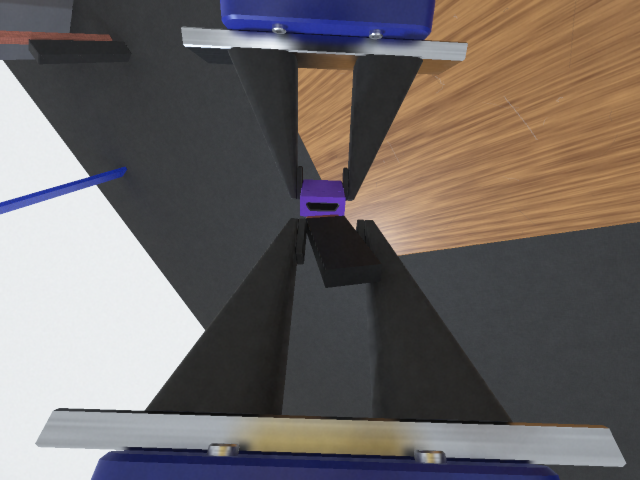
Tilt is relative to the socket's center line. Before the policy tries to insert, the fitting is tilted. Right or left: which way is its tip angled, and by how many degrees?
Left, 10 degrees
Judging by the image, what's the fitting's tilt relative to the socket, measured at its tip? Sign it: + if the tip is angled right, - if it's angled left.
-10°
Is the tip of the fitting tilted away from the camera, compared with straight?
Yes
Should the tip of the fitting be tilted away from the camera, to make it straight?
No
